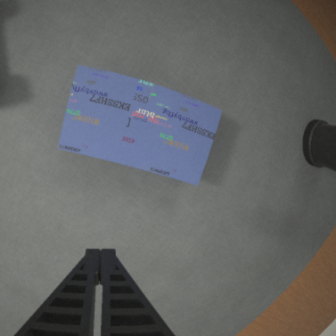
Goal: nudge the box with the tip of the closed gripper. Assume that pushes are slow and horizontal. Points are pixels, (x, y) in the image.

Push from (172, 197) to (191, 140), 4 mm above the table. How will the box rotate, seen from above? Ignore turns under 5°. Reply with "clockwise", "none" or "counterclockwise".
counterclockwise
